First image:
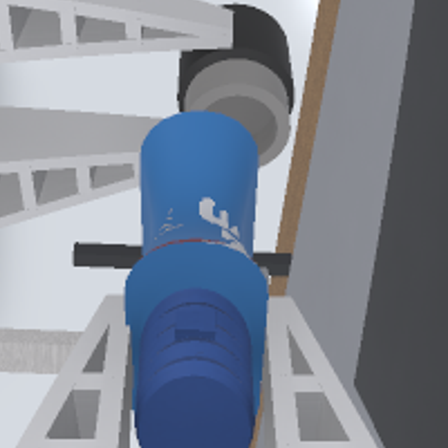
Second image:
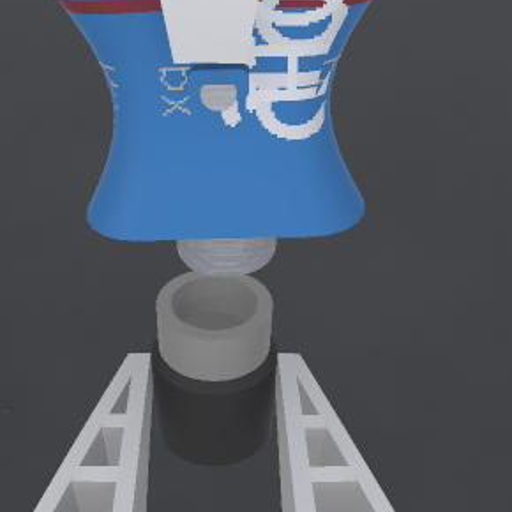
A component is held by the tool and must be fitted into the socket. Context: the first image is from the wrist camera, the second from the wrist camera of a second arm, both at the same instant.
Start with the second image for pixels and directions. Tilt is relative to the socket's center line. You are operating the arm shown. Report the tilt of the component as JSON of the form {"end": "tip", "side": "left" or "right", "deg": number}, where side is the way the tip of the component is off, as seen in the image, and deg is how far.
{"end": "tip", "side": "right", "deg": 3}
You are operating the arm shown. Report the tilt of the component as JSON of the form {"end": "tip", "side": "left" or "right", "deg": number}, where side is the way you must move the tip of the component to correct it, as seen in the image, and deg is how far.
{"end": "tip", "side": "left", "deg": 3}
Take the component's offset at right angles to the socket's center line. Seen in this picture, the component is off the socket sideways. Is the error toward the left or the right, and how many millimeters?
Toward the right, 1.8 mm
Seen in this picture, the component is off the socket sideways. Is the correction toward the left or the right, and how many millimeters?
Toward the left, 1.8 mm
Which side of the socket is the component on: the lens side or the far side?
the lens side
